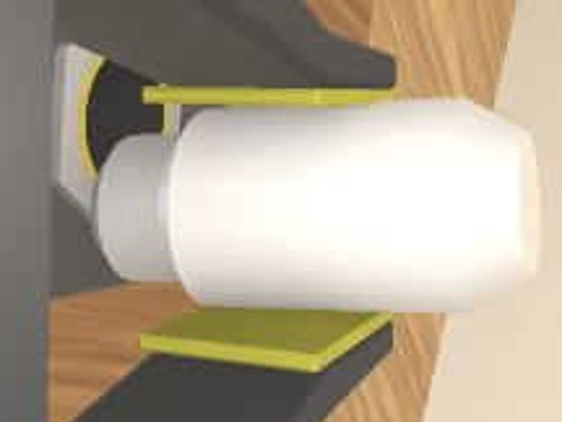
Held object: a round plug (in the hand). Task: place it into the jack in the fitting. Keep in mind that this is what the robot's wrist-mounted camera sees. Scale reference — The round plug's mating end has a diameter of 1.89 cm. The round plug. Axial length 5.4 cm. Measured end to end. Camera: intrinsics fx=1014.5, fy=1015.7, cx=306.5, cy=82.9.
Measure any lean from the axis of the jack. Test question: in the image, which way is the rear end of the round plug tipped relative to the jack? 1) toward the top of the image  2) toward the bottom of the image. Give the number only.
1
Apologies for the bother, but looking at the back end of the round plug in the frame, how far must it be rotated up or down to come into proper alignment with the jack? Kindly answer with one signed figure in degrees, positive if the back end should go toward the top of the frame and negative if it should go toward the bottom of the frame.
-4°
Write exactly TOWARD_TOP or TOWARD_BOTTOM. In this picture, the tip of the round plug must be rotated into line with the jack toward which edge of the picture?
TOWARD_TOP
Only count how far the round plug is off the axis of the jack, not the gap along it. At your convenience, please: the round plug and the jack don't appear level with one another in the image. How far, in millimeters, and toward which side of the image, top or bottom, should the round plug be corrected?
Toward the top, 11.7 mm
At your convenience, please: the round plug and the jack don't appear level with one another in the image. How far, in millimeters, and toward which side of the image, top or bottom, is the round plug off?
Toward the bottom, 11.7 mm
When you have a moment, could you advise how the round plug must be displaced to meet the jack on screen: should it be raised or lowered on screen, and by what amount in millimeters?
Raised, 11.7 mm
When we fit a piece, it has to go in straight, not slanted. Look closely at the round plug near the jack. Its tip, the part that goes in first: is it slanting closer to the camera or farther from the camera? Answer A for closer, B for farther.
A
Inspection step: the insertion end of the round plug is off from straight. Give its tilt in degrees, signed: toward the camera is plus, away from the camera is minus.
2°
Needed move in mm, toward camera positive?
-1.9 mm
